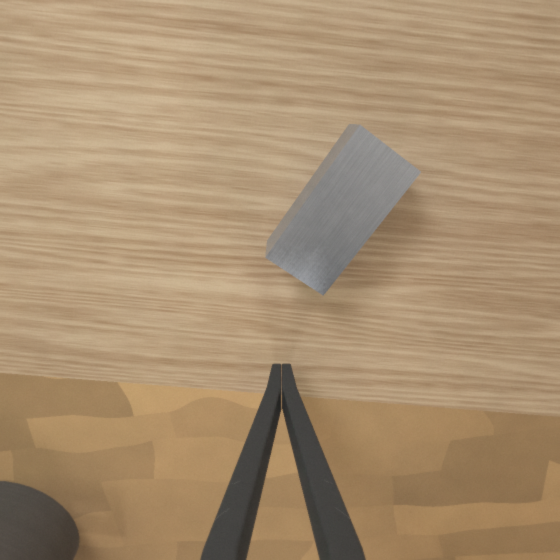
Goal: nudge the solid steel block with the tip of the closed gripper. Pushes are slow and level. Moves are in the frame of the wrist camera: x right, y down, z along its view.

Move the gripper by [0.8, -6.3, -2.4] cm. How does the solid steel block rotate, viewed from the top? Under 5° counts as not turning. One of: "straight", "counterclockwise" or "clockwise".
clockwise

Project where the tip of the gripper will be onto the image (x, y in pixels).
[302, 230]

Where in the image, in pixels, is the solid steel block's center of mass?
[336, 209]

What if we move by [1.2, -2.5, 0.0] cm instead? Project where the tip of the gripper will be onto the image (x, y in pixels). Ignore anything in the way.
[307, 319]
